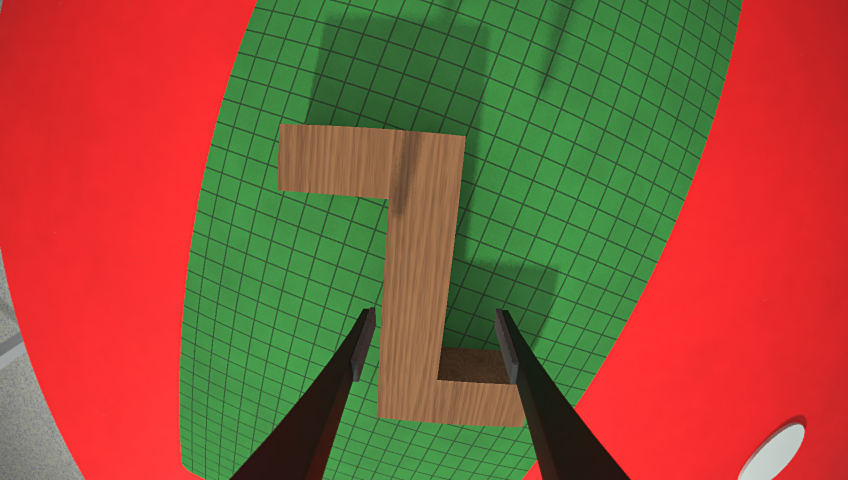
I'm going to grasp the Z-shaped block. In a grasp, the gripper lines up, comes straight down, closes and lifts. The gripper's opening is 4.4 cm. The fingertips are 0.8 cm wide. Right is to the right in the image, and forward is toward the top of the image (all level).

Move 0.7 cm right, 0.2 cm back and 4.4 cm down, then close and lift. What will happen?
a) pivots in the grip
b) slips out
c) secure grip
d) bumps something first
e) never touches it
d

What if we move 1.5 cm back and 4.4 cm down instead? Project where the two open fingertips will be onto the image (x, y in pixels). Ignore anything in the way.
[390, 303] and [480, 304]

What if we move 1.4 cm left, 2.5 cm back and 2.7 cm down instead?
[357, 336] and [453, 339]

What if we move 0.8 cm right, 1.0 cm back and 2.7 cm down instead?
[403, 309] and [502, 310]

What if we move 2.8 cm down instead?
[385, 287] and [486, 288]

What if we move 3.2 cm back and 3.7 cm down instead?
[390, 340] and [480, 341]

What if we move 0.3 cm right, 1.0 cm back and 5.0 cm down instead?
[397, 290] and [485, 291]

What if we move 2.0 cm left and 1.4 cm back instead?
[327, 346] and [439, 350]

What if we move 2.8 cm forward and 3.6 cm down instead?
[385, 221] and [487, 221]
